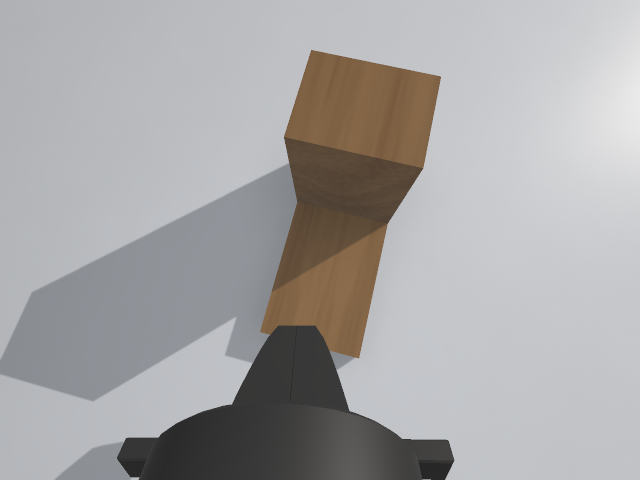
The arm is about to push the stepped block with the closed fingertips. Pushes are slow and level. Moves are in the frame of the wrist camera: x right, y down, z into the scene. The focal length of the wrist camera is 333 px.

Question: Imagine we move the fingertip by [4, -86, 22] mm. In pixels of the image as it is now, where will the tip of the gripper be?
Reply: [309, 132]

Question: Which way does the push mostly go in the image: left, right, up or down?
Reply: up

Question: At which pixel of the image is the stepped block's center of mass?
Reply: [348, 182]

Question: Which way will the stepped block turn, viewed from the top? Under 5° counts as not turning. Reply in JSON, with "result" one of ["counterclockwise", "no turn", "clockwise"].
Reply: {"result": "clockwise"}
